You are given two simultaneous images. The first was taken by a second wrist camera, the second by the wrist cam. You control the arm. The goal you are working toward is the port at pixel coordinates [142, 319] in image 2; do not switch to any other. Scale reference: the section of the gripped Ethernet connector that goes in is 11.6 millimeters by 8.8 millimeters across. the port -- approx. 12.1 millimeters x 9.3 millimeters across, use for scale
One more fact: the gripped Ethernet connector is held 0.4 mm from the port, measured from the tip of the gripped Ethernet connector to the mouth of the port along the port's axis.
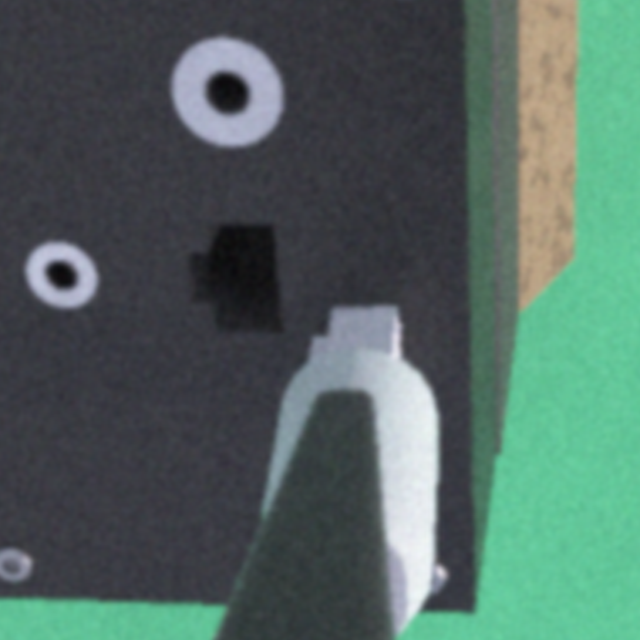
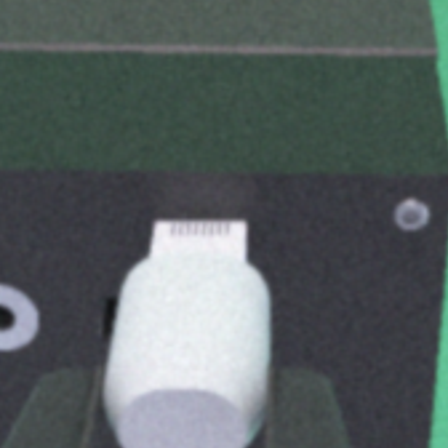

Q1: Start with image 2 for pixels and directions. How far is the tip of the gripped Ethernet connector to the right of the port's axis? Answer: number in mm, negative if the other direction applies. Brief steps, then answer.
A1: Tip at [201, 244], port at [142, 319]
Gap along the axis ≈ 0.4 mm
Pushed straight in, it lands at [201, 243]
Its miss has a component of 49.6 px to the right
Scale that way ≈ 7.46 px/mm
Offset = 49.6 / 7.46 = 6.6 mm
=> 6.6

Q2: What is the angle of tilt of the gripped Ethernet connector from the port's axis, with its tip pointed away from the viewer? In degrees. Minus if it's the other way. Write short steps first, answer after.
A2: Tip at [201, 244]
30 mm back along its center line: [188, 367]
If it were straight, that would be at [188, 382]
The difference has a component of 14.8 px toward the viewer
At about 6.92 px/mm, that's 14.8 / 6.92 = 2.1 mm
Its rear end leans asin(2.1 / 30) = 4° that way, so its tip points away from the viewer
=> 4

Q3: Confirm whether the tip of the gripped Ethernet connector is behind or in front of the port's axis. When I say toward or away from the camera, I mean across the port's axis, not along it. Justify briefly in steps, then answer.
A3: Image 2: tip at [201, 244], port at [142, 319]
Image 1: tip at [368, 356], port at [244, 278]
Let g be the gap along the axis, d the offset away from image 2's camera, and s the offset to the right in image 2
s ≈ 6.7 mm
In image 2 it looks -10.9 mm out along the axis: 0.58 g + 0.82 d - 0.02 s = -10.9
In image 1 it looks 14.9 mm across the axis (right is positive): -0.96 d + 0.29 s = 14.9
Solving: g = 0.5 mm, d = -13.5 mm
=> In front
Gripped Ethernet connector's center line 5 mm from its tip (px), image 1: [366, 379]
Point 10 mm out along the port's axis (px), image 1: [225, 322]
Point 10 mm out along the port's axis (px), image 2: [135, 363]
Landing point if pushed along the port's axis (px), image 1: [369, 355]
